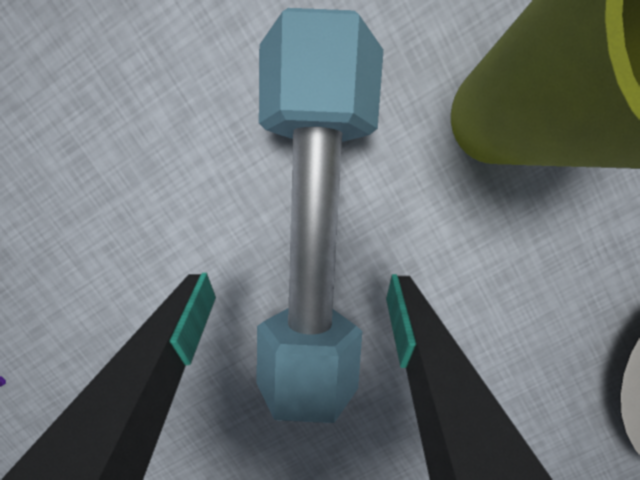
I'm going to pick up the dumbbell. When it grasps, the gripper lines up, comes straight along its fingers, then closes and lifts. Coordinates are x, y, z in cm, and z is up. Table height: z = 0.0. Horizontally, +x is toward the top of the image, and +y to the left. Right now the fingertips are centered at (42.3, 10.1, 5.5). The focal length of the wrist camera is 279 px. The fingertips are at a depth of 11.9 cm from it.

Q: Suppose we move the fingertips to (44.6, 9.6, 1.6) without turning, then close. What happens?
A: It's held firmly, and lifts cleanly.
